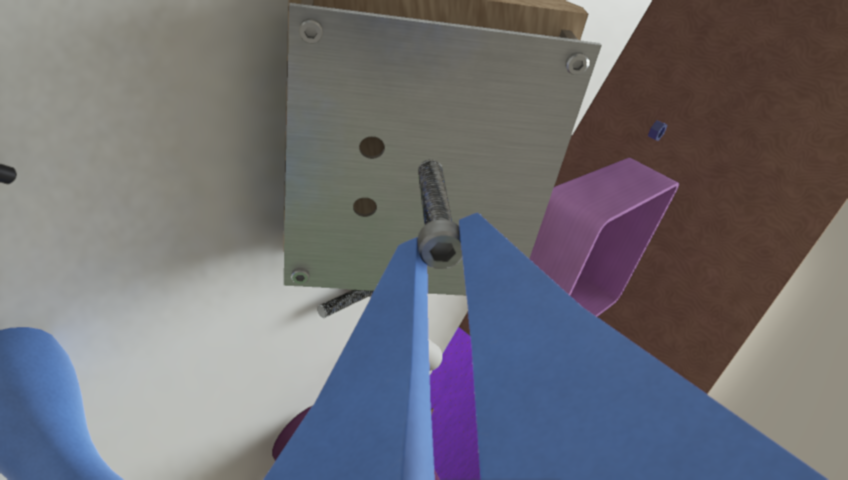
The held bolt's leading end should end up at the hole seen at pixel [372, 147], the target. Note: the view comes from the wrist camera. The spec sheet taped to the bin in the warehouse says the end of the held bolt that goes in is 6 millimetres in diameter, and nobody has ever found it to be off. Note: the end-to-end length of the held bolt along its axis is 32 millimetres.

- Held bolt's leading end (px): (430, 169)
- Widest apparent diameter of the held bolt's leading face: 24 px
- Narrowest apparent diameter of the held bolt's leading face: 21 px
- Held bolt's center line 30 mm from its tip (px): (441, 244)
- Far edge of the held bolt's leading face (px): (430, 180)
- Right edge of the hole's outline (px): (384, 146)
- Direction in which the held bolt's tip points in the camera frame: [-0.07, -0.59, 0.81]
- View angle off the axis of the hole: 30 degrees
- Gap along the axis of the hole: 30.7 mm
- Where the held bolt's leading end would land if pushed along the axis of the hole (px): (420, 110)
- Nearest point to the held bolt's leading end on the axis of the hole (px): (374, 210)
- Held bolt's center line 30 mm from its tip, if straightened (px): (443, 250)

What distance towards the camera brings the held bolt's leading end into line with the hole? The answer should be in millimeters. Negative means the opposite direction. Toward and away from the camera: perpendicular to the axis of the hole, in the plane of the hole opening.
-10.4

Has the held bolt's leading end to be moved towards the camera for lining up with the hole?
No

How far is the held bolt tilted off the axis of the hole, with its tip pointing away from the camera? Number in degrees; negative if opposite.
3

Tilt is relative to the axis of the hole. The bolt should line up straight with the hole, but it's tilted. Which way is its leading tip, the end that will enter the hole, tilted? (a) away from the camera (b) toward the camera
a

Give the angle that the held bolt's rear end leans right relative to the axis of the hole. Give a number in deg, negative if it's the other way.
-1
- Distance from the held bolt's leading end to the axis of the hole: 17.8 mm
